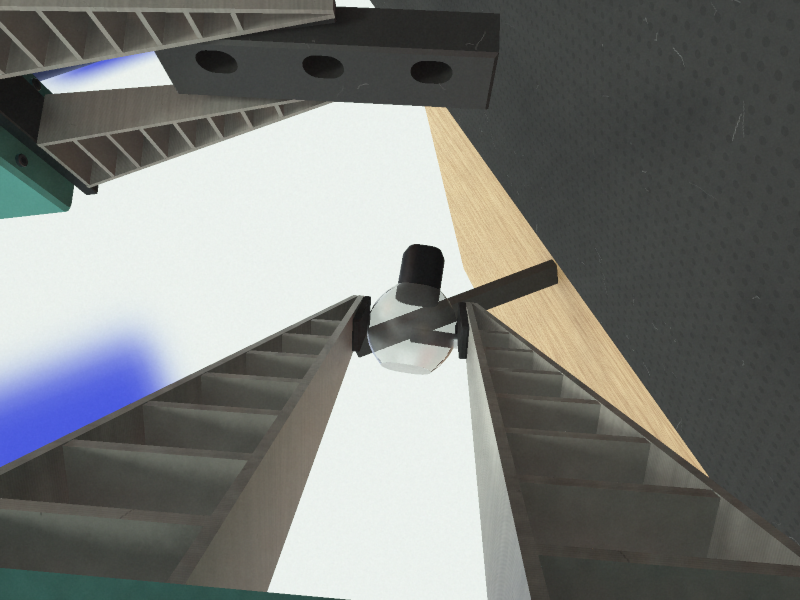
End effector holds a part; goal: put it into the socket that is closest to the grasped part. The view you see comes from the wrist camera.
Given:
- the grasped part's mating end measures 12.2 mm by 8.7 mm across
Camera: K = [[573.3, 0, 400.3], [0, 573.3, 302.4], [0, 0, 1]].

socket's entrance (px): (431, 72)
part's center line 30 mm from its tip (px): (408, 349)
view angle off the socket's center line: 48.8°
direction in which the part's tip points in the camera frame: [0.16, -0.93, 0.32]
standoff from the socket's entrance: 64.4 mm
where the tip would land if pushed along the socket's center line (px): (437, 69)
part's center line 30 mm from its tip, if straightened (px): (418, 350)
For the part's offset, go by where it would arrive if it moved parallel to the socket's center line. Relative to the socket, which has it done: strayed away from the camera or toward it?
toward
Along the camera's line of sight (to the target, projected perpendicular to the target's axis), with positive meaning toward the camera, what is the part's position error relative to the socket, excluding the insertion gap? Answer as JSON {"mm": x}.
{"mm": 1.5}
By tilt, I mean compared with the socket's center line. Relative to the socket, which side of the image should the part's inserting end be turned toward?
Left
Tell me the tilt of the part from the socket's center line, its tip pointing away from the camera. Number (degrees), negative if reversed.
-0.1
